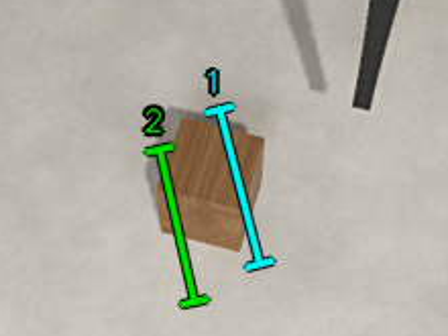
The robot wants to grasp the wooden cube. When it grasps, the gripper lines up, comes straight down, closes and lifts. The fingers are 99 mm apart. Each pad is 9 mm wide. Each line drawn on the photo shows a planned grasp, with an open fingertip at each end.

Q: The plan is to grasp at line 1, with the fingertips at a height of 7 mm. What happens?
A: It slips out as the fingers close.
